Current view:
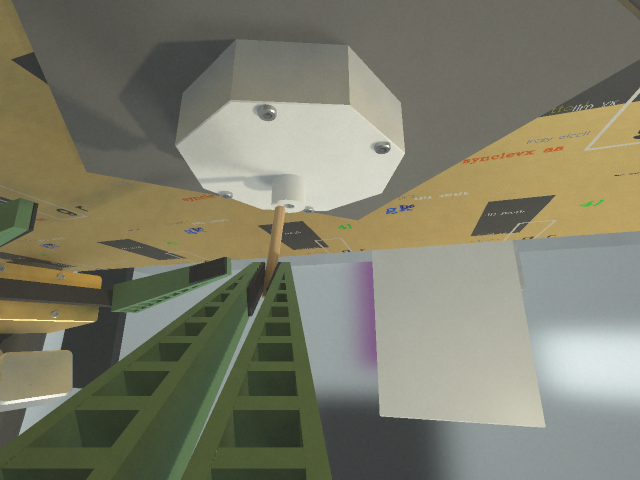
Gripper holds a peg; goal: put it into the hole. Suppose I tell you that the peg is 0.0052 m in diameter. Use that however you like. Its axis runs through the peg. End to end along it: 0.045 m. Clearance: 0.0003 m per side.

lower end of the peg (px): (280, 207)
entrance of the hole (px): (288, 206)
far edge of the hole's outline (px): (288, 208)
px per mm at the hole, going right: 2.0
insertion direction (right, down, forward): [0.00, -0.96, 0.28]
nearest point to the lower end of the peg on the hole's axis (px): (288, 211)
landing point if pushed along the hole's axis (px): (280, 201)
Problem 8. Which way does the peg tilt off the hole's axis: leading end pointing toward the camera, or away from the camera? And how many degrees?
toward, 0.7 deg
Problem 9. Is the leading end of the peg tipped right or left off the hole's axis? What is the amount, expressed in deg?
right, 5.5 deg
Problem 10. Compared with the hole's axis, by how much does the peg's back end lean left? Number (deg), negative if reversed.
5.5
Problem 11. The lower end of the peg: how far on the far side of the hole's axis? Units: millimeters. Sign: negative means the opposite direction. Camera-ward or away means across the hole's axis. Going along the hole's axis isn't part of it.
-5.6
